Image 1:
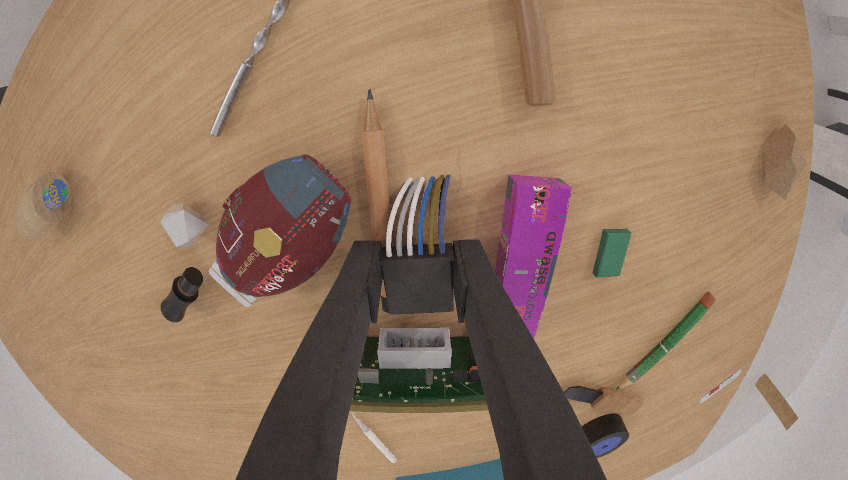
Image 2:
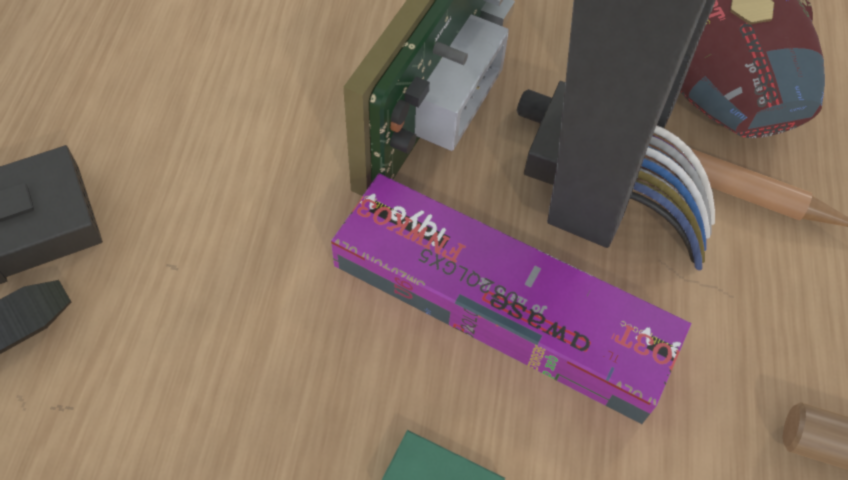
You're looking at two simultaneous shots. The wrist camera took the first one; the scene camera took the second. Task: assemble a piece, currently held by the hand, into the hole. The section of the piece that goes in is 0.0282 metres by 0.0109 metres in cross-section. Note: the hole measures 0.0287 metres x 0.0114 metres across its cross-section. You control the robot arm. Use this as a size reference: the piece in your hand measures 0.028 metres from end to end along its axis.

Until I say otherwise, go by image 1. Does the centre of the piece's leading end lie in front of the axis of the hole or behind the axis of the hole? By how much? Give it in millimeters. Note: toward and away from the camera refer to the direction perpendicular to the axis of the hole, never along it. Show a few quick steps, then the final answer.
Image 1: leading end at (421, 306), hole at (414, 339)
Image 2: leading end at (541, 126), hole at (481, 90)
Let g be the gap along the axis, d the offset away from image 1's camera, and s the offset to the right in image 1
s ≈ 3.6 mm
In image 1 it looks 14.7 mm out along the axis: 0.72 g + 0.69 d - 0.01 s = 14.7
In image 2 it looks 19.2 mm out along the axis: 0.98 g + 0.16 d - 0.13 s = 19.2
Solving: g = 20.0 mm, d = 0.5 mm
Answer: behind, 0.5 mm

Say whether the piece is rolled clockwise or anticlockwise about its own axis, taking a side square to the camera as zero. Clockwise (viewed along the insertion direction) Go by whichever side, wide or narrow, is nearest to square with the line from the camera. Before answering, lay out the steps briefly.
Across its leading end, its midline runs from (390, 307) to (453, 304)
Square to the camera, that would run from (390, 309) to (453, 302)
So it's rolled about 5° clockwise
Answer: clockwise

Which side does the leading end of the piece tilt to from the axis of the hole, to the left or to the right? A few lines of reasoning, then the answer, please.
Leading end at (421, 306)
20 mm back along its center line: (417, 267)
If it were straight, that would be at (421, 267)
The difference has a component of 3.8 px to the left
At about 2.43 px/mm, that's 3.8 / 2.43 = 1.6 mm
Its rear end leans asin(1.6 / 20) = 5° that way, so its leading end points to the right
Answer: right

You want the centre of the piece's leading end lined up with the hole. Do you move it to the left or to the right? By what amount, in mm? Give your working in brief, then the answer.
Leading end at (421, 306), hole at (414, 339)
Gap along the axis ≈ 20.0 mm
Pushed straight in, it lands at (422, 338)
Its miss has a component of 7.4 px to the right
Scale that way ≈ 2.08 px/mm
Offset = 7.4 / 2.08 = 3.6 mm
Answer: left, 3.6 mm
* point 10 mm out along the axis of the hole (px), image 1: (414, 323)
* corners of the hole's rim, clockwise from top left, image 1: (385, 331), (443, 330), (445, 347), (383, 347)
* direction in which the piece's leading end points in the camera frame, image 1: [0.08, 0.89, 0.44]
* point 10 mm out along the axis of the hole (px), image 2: (513, 103)
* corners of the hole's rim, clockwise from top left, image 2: (504, 42), (499, 69), (458, 138), (460, 112)
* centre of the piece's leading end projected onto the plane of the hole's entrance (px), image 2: (475, 99)
